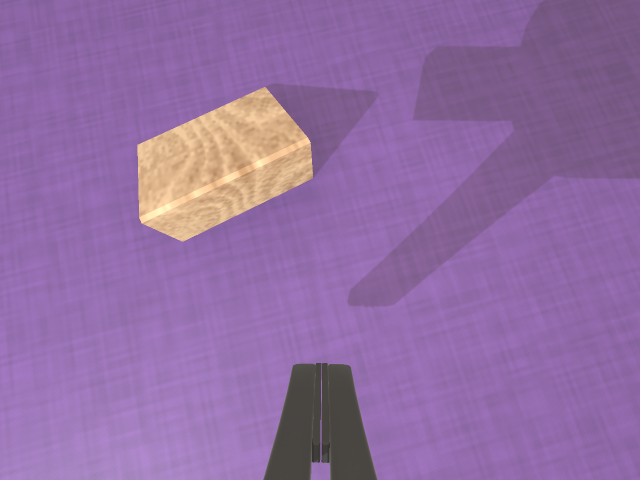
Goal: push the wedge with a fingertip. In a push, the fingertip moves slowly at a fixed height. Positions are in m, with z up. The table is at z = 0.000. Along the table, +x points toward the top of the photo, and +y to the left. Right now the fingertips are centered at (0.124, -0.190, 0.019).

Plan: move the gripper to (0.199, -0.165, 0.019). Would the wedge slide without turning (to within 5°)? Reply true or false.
false
